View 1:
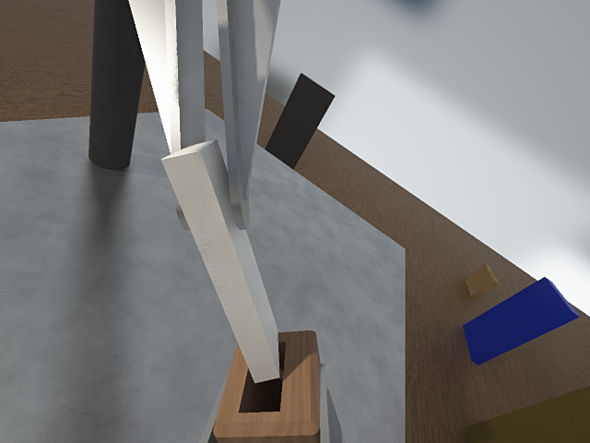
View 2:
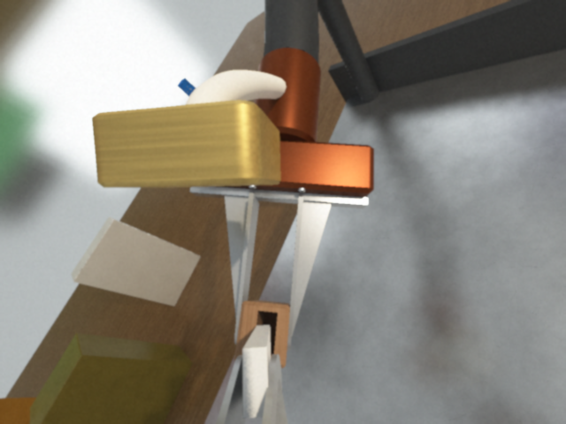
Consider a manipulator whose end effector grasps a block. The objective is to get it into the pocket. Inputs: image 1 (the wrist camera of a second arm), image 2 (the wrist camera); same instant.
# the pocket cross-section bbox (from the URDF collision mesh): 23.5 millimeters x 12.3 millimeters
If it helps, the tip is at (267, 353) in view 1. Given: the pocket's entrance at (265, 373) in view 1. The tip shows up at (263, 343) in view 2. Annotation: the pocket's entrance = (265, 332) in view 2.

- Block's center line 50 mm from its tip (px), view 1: (220, 224)
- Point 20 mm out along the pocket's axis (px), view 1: (252, 328)
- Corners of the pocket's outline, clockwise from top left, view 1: (253, 343), (286, 341), (280, 411), (238, 413)
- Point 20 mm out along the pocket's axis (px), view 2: (262, 337)
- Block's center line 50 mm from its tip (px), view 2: (258, 365)
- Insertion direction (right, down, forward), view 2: [0.03, 0.33, 0.94]
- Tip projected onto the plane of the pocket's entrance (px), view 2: (264, 342)
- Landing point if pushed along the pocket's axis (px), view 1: (268, 358)
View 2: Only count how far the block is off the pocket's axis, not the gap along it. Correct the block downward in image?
No
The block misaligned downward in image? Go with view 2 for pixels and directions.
Yes
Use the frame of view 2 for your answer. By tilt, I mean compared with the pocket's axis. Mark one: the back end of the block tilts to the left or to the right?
right
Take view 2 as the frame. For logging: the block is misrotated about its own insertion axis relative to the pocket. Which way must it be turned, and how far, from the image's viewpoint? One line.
clockwise 8 degrees
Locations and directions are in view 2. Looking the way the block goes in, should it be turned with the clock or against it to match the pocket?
With it
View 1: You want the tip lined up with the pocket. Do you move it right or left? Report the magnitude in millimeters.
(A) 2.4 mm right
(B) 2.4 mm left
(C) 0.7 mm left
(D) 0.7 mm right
B
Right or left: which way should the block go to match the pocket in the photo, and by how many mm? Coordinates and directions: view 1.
Left, 2.4 mm
